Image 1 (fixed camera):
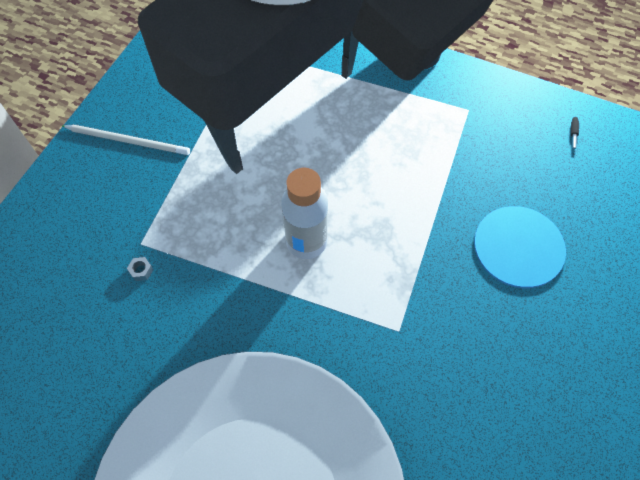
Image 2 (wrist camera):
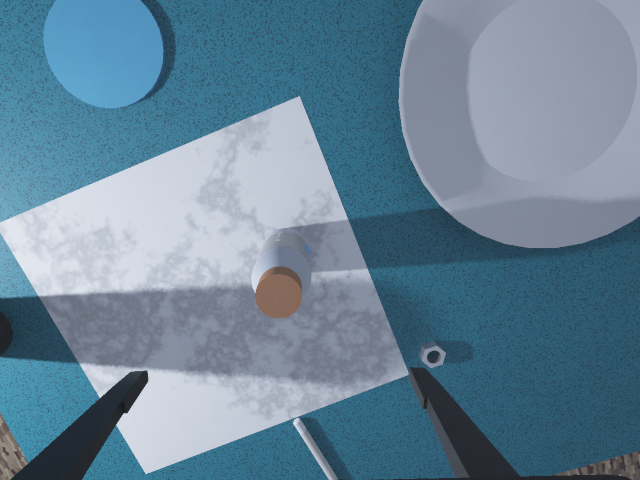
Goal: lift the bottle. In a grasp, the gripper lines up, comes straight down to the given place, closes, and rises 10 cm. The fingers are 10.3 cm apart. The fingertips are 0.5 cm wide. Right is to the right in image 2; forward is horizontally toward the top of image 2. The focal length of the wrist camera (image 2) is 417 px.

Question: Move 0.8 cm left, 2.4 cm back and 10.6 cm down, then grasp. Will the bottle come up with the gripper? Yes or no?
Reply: No
